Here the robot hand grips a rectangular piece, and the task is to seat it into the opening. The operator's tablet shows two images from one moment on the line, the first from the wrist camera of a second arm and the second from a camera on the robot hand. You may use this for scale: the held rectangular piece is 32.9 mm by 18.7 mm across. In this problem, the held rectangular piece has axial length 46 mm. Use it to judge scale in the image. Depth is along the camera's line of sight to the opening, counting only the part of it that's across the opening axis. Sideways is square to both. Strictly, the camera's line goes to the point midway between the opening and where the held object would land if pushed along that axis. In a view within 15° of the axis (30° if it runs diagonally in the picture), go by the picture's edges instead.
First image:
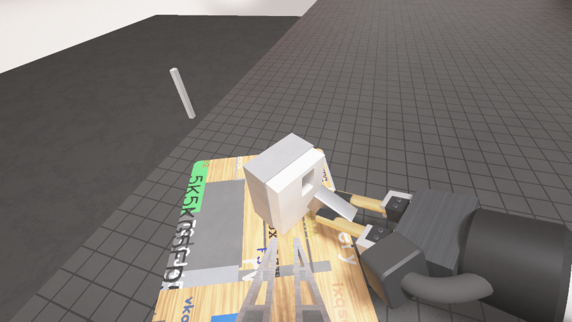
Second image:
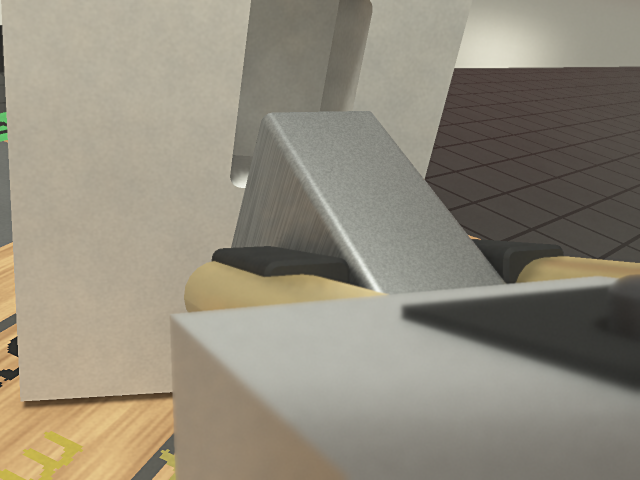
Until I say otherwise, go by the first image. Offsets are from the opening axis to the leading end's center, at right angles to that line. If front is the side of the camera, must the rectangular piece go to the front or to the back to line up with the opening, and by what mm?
To the front, 11.2 mm.
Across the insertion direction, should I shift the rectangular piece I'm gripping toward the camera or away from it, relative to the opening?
I should shift it toward the camera.
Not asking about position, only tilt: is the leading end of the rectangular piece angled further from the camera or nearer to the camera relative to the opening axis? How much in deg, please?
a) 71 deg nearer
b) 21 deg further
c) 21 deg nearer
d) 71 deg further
c
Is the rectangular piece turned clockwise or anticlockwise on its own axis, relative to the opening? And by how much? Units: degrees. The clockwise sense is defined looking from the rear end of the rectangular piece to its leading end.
1 deg anticlockwise
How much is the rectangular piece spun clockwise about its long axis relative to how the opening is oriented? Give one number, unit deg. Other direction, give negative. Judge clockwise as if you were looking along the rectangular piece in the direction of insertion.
-1
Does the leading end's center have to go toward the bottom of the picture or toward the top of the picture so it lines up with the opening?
up
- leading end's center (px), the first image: (314, 196)
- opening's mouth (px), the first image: (307, 182)
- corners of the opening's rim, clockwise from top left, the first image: (301, 177), (314, 167), (313, 187), (301, 197)
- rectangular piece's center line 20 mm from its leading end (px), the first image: (328, 206)
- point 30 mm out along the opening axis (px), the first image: (329, 197)
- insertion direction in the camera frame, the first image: [-0.69, -0.48, 0.54]
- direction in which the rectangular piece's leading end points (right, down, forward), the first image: [-0.81, -0.55, 0.20]
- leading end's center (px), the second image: (295, 196)
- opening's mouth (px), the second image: (299, 96)
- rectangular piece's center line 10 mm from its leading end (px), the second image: (320, 239)
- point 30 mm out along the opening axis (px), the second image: (360, 159)
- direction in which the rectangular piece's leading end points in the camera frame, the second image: [-0.40, -0.70, 0.59]
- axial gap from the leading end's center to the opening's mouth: 10.6 mm
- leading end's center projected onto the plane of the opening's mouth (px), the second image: (280, 172)
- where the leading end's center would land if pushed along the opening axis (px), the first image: (307, 190)
